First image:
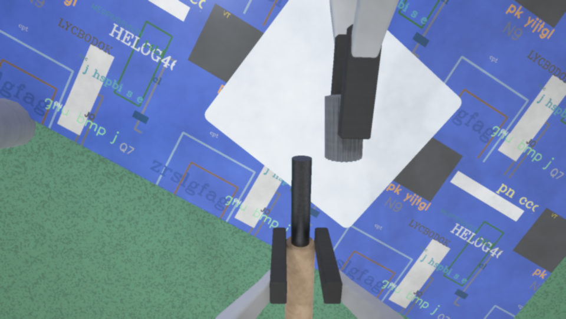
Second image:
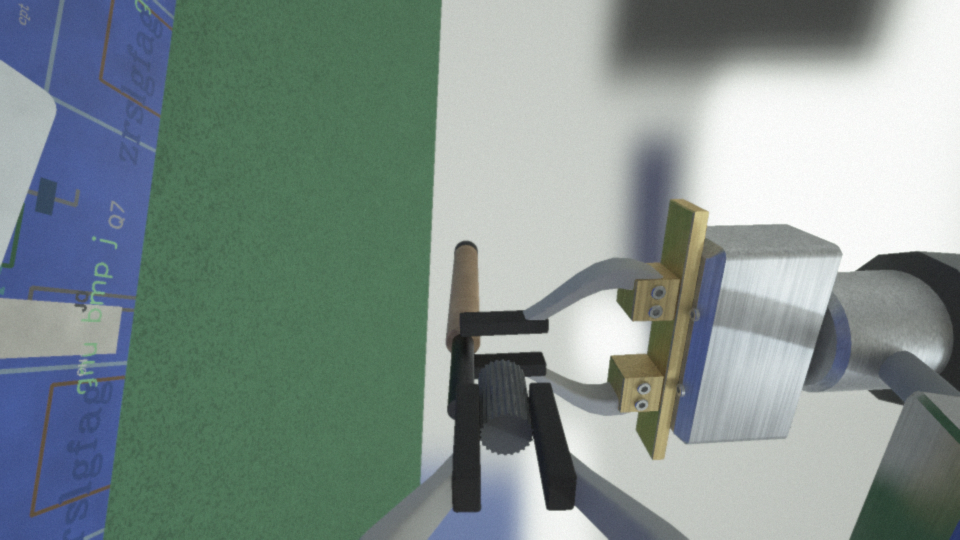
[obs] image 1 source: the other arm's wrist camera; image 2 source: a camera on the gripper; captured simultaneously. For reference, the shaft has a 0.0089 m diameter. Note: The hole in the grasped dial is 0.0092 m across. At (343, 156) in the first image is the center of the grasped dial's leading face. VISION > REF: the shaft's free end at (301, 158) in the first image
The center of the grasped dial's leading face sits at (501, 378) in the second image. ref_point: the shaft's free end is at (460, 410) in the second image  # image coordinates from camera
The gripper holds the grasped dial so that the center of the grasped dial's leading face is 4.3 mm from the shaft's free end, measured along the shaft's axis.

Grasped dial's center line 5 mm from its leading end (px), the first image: (343, 144)
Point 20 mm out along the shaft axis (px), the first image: (302, 111)
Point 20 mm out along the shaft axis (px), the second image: (459, 456)
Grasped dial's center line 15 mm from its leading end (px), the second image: (504, 413)
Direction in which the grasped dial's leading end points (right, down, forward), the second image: [-0.01, -0.41, 0.91]
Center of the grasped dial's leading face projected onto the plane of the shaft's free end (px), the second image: (500, 370)
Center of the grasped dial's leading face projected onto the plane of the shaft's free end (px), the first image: (342, 167)
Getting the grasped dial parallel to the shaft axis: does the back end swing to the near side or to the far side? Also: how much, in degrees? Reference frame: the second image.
Near side, 2°
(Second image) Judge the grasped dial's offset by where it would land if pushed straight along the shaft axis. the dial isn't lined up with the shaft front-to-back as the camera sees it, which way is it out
forward, toward the camera
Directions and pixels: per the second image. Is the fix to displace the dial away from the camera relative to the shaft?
Yes
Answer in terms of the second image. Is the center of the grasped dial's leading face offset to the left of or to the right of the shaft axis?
Right
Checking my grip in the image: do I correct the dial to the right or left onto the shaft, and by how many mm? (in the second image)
Left, 13.0 mm
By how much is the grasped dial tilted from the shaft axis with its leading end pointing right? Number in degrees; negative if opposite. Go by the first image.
+2
